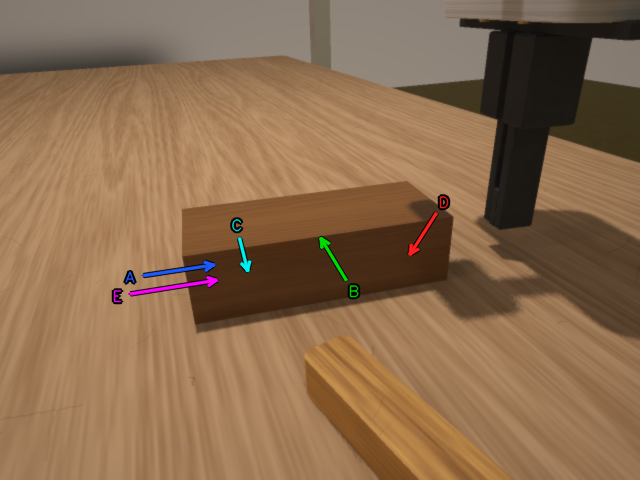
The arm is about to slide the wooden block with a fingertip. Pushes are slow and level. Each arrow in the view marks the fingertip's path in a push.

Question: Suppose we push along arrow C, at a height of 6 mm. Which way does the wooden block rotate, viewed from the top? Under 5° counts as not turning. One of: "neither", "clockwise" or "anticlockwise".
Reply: anticlockwise
